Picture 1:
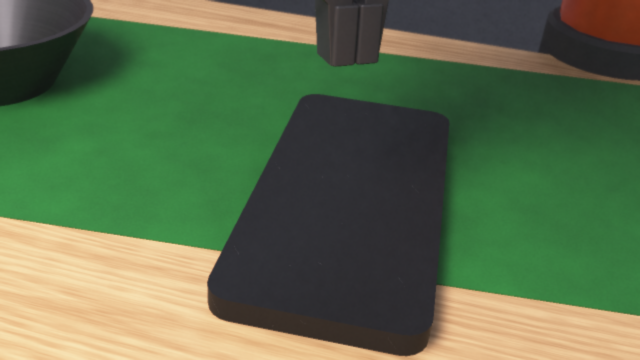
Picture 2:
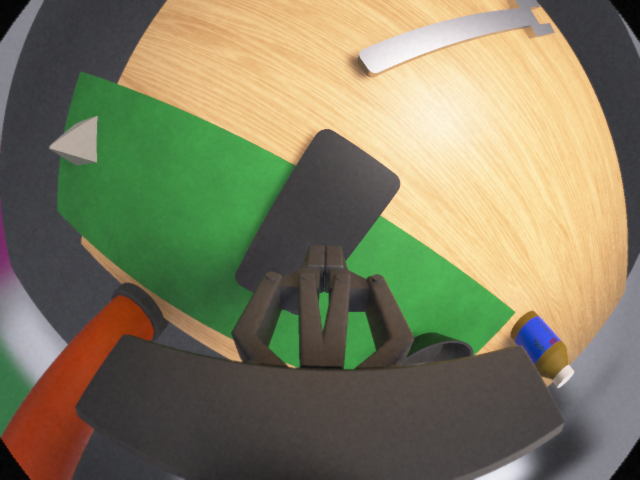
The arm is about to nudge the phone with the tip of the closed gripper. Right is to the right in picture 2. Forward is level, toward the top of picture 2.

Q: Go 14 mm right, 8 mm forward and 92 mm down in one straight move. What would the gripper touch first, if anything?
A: The phone
